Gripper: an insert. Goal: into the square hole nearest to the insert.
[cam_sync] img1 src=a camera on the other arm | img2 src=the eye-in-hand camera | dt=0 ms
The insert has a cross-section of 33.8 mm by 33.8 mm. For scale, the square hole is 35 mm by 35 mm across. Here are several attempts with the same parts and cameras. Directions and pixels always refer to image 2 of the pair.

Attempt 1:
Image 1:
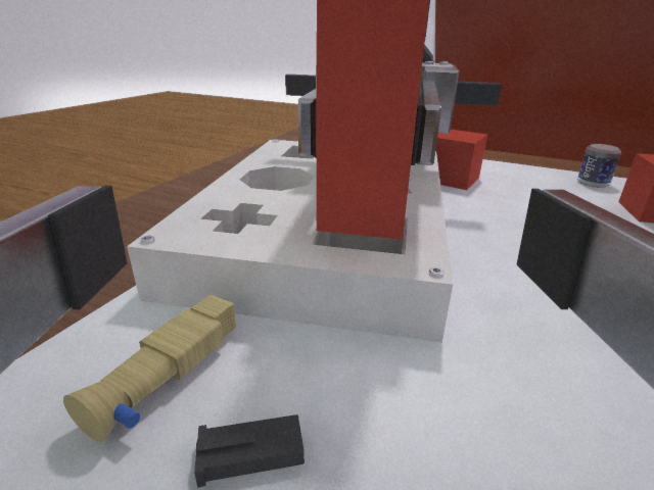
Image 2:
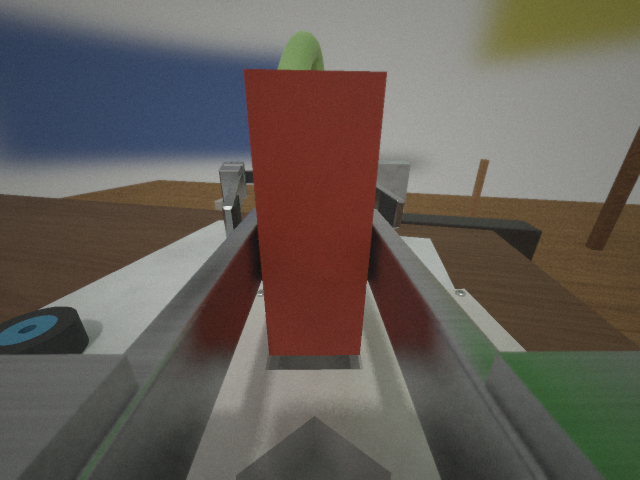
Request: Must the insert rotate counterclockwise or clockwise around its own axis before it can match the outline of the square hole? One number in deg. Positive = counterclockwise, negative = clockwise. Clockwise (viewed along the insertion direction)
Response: 0
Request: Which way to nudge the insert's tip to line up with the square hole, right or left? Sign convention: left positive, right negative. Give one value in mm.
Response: 0.0
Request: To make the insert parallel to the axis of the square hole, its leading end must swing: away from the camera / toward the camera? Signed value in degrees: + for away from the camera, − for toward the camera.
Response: 0
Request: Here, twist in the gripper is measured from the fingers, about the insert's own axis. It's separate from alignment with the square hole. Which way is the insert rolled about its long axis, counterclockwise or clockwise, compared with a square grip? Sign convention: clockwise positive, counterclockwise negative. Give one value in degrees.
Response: 0
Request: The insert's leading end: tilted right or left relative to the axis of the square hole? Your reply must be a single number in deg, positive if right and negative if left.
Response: 0
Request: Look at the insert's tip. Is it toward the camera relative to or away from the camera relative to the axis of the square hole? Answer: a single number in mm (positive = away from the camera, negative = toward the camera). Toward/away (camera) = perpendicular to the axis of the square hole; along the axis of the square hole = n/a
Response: 0.0
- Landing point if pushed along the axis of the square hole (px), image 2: (314, 333)
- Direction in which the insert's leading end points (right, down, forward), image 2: [-0.01, 0.92, 0.38]

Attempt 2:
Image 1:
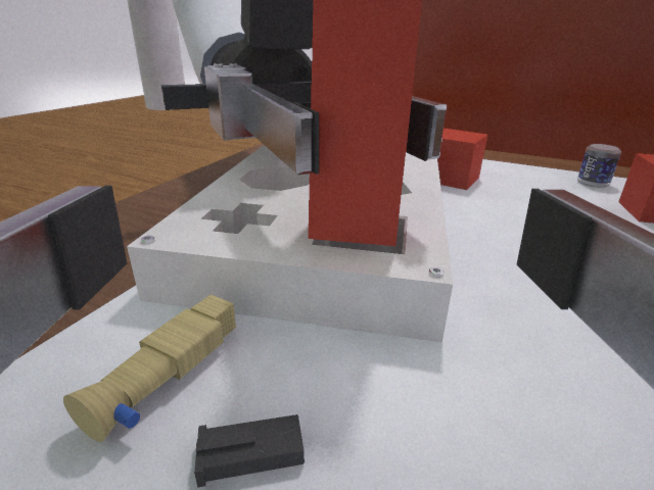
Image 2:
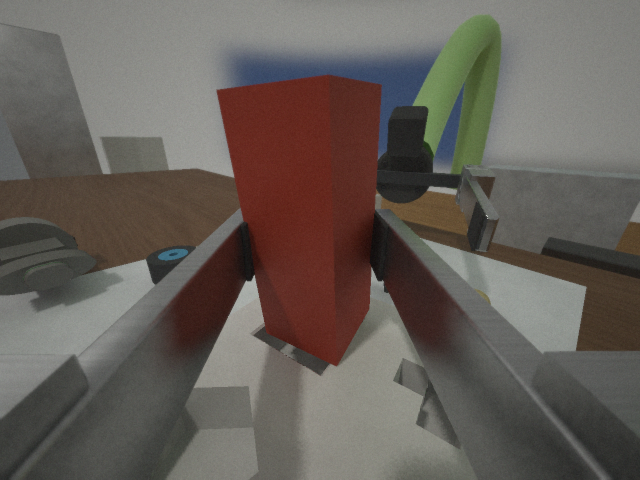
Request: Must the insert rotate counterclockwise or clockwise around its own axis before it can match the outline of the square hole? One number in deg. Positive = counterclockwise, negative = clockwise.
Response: -3
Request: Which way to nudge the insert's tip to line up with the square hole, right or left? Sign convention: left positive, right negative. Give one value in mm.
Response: 4.7
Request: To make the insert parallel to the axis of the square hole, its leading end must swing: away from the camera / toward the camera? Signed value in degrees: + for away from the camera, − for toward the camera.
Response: -5
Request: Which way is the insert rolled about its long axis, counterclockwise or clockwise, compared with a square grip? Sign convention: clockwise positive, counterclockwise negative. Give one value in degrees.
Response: 31
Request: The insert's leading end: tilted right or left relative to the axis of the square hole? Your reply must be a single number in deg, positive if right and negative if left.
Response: 4
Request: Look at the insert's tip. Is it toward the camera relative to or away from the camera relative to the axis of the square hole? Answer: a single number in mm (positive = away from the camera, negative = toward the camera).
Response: 1.2
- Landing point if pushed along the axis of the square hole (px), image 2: (320, 324)
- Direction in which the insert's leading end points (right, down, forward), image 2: [0.05, 0.89, 0.46]
